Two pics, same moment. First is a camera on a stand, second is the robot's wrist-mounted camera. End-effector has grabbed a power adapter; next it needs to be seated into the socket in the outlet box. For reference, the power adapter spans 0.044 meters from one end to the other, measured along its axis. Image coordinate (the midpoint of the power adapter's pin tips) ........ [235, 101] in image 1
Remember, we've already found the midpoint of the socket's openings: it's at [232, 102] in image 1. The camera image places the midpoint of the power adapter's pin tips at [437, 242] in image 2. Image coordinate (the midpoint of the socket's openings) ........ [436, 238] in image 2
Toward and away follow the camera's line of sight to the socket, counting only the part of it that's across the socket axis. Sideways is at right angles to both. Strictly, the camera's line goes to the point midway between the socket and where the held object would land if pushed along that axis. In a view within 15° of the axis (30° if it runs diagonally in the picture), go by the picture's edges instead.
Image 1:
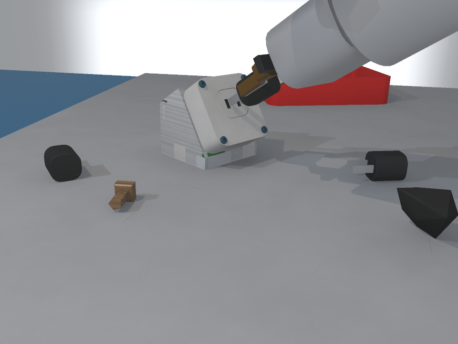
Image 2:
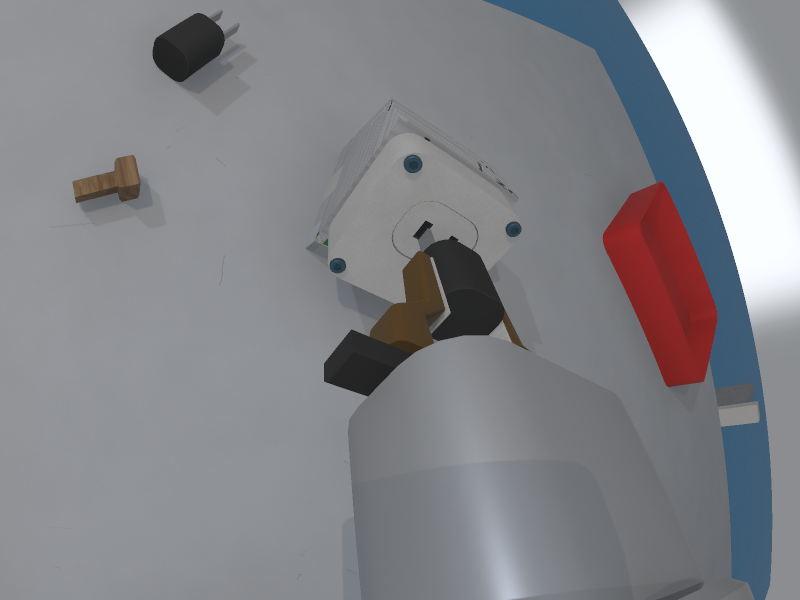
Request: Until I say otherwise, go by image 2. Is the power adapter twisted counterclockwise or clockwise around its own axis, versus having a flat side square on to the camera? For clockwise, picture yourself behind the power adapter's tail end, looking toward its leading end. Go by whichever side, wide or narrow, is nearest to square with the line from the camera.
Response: counterclockwise
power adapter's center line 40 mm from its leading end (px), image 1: [265, 81]
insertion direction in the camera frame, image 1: [-0.60, 0.28, 0.75]
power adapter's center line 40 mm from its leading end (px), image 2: [461, 312]
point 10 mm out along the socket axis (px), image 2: [441, 252]
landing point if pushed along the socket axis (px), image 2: [436, 238]
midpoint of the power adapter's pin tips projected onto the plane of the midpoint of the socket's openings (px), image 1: [232, 102]
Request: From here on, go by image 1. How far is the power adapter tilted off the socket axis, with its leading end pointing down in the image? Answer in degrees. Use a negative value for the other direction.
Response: 0
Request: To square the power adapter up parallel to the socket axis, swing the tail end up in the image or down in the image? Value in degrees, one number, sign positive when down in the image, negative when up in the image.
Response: 0
